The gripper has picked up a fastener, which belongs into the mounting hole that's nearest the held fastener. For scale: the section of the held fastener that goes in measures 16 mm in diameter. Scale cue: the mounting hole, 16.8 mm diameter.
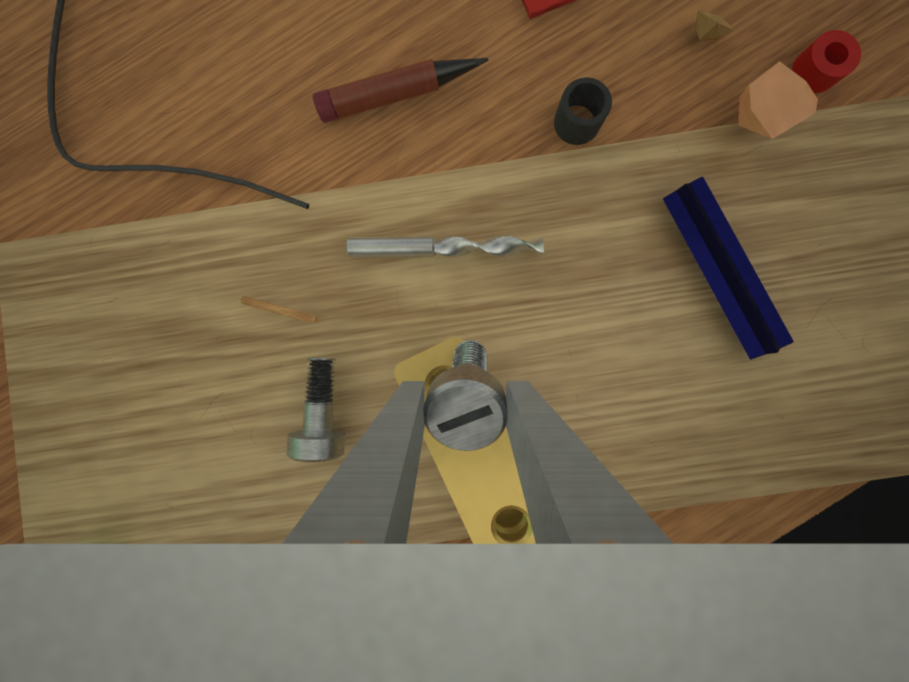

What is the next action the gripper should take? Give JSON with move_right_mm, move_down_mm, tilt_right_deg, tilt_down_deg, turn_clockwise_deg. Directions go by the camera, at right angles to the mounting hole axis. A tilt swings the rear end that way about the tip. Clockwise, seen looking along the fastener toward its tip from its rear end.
{"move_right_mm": -13.1, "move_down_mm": 15.6, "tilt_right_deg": 3, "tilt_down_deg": -26, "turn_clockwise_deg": 0}
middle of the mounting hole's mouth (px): (444, 385)
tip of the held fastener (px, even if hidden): (470, 354)
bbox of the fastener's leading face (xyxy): [455, 340, 485, 367]
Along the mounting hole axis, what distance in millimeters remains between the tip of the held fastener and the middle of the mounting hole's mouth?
Can't tell exactly from nearly end-on: probably 9 to 30 mm. A side view would help.
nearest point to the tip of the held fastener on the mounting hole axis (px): (443, 387)
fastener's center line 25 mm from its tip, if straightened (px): (471, 353)
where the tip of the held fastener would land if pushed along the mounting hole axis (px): (470, 354)
